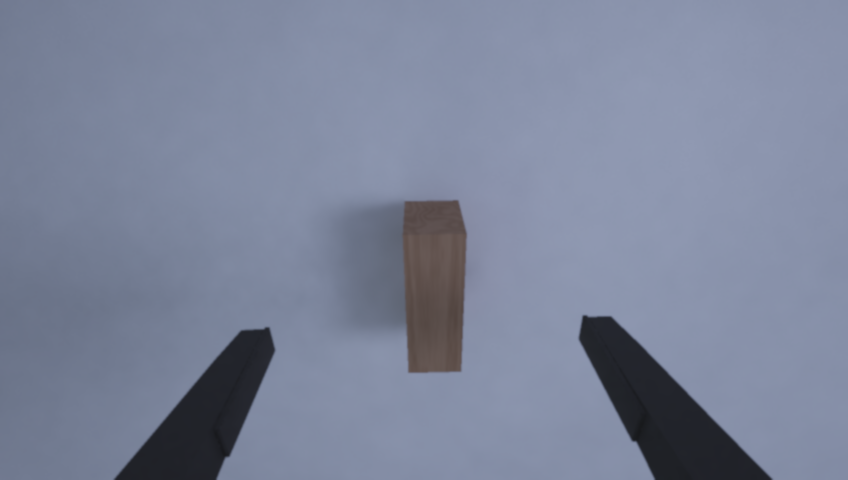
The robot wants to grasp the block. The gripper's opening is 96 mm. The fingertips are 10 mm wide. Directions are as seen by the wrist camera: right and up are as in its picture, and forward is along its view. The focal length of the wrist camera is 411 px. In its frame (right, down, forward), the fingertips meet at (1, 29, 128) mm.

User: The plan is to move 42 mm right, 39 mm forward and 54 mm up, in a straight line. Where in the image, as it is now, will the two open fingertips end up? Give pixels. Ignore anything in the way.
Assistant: (411, 183) and (646, 174)

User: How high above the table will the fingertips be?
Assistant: -14 mm

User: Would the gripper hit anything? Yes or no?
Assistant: Yes

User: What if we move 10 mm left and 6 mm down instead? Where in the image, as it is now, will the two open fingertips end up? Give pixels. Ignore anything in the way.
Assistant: (239, 357) and (546, 345)

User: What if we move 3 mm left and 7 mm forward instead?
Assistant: (270, 333) and (562, 322)

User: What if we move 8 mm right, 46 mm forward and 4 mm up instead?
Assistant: (331, 302) and (558, 293)

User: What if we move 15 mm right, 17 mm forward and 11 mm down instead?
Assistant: (333, 356) and (603, 346)

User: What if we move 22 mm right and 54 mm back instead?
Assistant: (286, 410) and (818, 390)

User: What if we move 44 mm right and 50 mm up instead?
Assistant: (413, 177) and (719, 166)

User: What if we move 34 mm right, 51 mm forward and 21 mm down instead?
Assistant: (393, 359) and (612, 350)
